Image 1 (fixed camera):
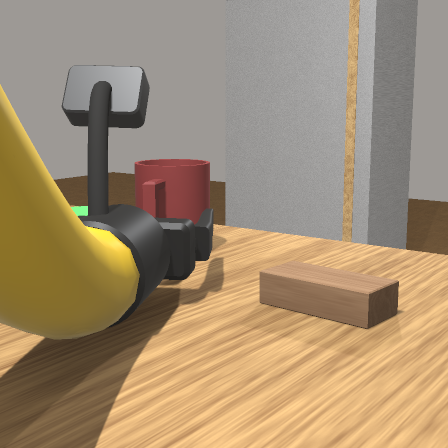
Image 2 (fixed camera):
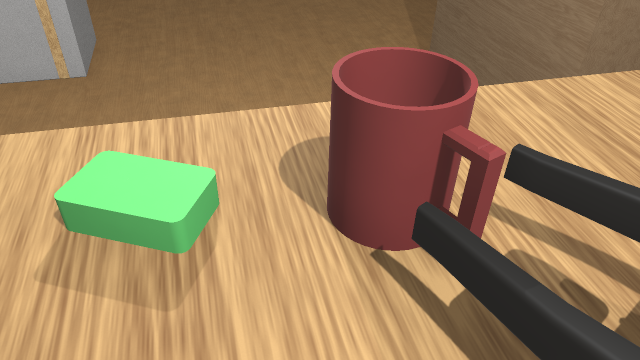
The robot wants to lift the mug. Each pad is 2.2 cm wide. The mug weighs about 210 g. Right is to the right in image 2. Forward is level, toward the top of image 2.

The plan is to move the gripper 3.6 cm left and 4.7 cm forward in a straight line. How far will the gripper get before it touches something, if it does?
About 2.5 cm
